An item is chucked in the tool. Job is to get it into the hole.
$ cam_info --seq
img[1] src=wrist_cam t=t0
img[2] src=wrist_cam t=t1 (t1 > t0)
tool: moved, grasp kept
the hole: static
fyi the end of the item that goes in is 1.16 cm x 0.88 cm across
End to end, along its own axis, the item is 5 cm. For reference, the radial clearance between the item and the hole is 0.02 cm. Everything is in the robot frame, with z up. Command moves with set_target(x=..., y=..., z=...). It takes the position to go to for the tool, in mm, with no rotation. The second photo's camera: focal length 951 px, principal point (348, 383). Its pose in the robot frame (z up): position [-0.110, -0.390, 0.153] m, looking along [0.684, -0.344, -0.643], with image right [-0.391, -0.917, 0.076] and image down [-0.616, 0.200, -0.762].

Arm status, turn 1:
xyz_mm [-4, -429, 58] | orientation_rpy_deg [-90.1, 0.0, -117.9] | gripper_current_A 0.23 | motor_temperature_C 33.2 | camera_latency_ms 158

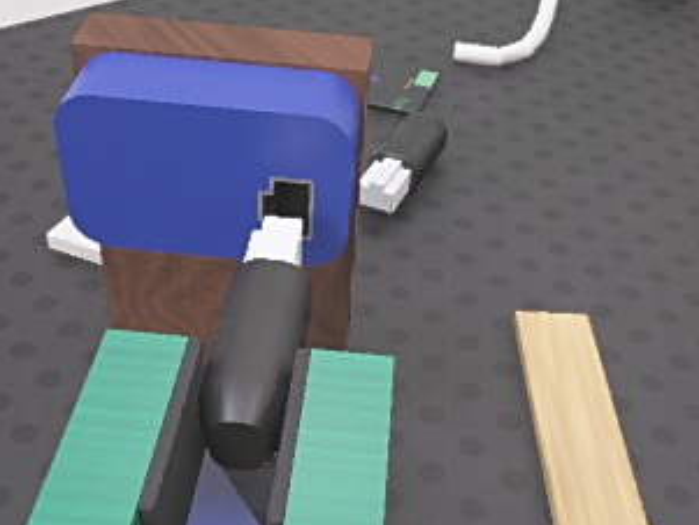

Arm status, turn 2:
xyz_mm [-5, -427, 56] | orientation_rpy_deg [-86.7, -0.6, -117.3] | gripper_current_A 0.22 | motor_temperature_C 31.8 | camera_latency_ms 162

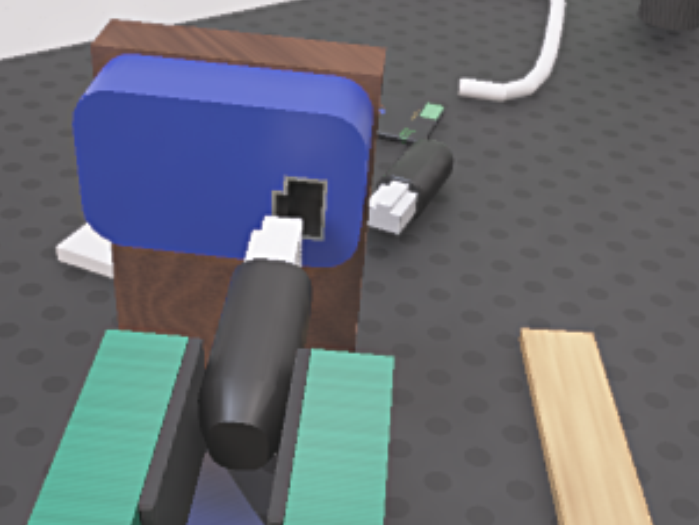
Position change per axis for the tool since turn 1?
[-1, 2, -2]

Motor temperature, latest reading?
31.8 C

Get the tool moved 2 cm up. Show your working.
Now at [-5, -427, 56]
Move by [0, 0, 20]
x: -5 + 0 = -5
y: -427 + 0 = -427
z: 56 + 20 = 76
Final answer: set_target(x=-5, y=-427, z=76)
